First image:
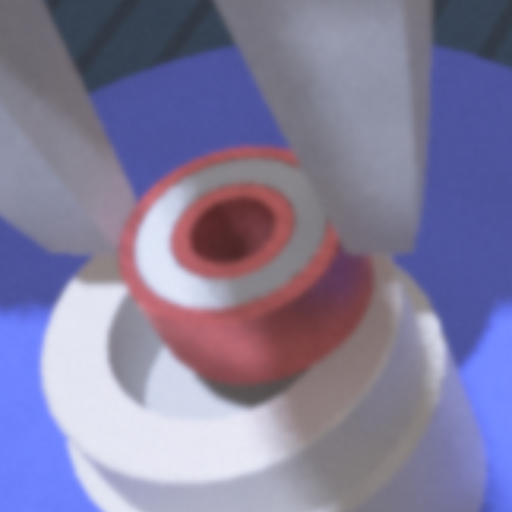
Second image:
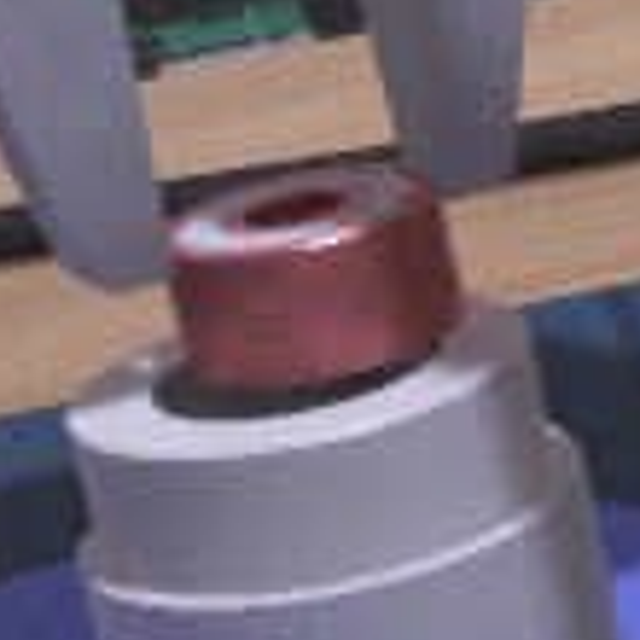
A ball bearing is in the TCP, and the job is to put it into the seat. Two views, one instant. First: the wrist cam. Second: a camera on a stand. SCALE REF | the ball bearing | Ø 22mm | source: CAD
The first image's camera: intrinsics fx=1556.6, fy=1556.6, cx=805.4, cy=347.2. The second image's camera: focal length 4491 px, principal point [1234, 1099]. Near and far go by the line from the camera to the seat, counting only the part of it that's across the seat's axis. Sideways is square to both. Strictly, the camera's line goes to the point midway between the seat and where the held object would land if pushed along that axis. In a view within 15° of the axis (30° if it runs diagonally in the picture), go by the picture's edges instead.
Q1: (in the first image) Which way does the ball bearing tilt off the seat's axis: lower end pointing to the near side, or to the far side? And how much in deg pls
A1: 1.5 degrees to the near side
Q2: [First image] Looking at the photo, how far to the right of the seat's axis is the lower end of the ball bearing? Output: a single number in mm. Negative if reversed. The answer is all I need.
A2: 5.3
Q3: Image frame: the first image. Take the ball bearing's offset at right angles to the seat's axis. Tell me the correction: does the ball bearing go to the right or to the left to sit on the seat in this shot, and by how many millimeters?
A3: To the left, 5.3 millimeters
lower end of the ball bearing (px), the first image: [267, 293]
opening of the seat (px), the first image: [221, 323]
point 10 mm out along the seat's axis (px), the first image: [186, 265]
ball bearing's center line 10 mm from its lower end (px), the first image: [233, 232]
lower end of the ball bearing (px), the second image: [328, 337]
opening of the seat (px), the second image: [296, 367]
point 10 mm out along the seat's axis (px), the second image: [265, 242]
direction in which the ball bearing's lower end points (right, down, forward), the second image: [0.16, 0.87, 0.46]
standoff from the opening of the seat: 0.4 mm
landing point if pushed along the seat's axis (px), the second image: [330, 342]
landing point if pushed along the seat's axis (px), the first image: [268, 296]
